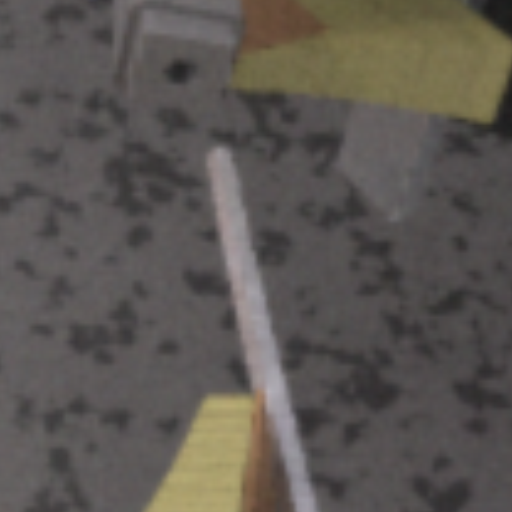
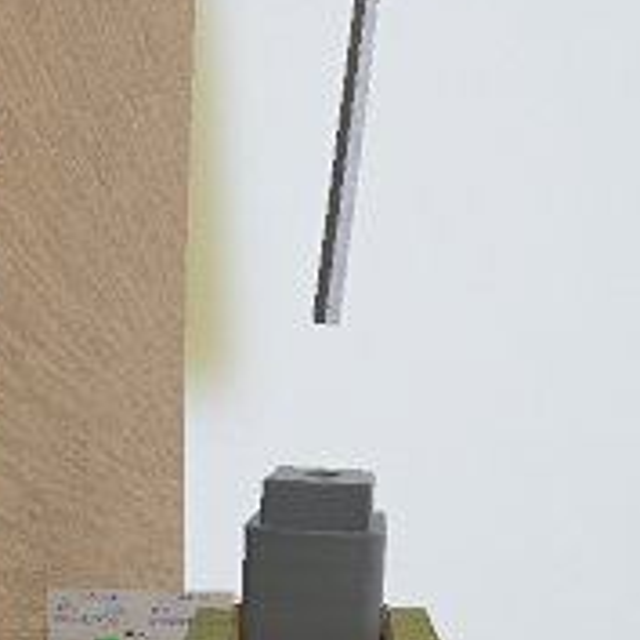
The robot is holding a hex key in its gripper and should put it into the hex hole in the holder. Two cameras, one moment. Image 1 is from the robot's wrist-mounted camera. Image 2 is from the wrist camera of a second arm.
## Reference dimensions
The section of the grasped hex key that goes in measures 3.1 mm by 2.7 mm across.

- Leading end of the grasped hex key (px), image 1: (219, 157)
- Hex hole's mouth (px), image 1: (181, 74)
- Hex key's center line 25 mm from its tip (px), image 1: (249, 299)
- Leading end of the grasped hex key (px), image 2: (325, 324)
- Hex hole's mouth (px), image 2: (321, 474)
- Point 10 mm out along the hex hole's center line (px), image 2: (326, 379)
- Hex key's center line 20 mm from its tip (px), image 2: (350, 132)
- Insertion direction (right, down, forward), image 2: [-0.05, 0.98, -0.19]
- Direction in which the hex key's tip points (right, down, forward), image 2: [-0.14, 0.97, -0.19]
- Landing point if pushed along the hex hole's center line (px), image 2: (318, 478)
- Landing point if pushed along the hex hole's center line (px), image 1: (207, 79)
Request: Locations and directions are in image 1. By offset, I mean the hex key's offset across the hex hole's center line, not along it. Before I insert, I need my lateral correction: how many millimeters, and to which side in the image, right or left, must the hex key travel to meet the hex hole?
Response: 3.1 mm, left
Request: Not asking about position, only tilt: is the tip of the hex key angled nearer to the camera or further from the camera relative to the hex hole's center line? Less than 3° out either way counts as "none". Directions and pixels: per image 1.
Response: Further
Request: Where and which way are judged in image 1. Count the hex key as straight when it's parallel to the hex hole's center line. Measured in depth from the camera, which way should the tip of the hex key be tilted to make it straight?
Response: Toward the camera
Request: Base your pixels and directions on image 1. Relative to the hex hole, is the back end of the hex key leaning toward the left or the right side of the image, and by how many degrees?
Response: Toward the right side, 2 degrees
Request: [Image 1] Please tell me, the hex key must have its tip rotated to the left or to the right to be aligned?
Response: To the right.
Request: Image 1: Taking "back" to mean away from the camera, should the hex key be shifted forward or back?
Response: forward
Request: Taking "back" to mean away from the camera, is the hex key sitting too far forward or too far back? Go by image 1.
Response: too far back
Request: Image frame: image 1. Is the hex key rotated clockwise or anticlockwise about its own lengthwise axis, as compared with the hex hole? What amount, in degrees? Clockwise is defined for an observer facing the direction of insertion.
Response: Can't tell exactly from this view: somewhere between 41° clockwise and 4° anticlockwise. A closer look or another angle would help.
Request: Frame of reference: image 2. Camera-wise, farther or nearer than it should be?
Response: Nearer
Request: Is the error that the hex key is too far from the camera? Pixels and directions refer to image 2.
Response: No
